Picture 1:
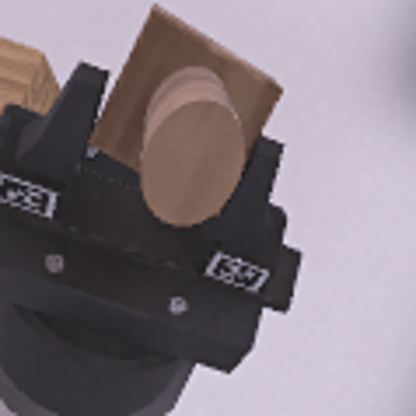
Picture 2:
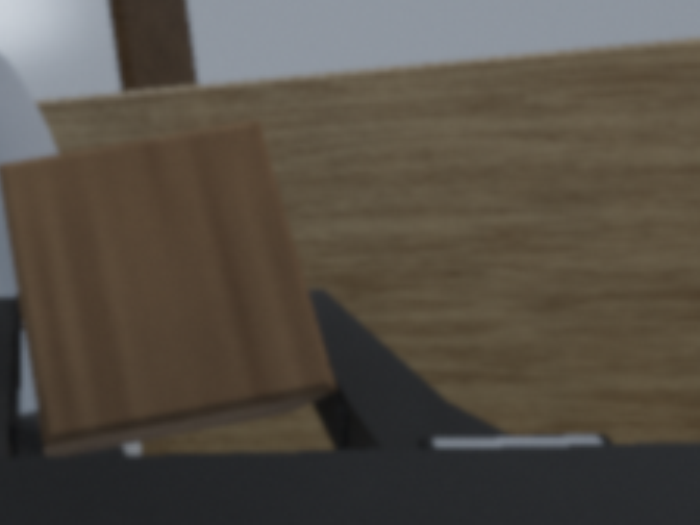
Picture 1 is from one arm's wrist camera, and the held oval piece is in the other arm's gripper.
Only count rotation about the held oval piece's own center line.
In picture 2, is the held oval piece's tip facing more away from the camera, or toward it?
away
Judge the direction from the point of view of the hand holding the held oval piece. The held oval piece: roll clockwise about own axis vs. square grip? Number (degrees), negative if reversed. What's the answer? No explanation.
-8.9
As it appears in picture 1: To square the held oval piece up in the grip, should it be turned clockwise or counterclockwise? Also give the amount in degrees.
counterclockwise, 8.9 deg
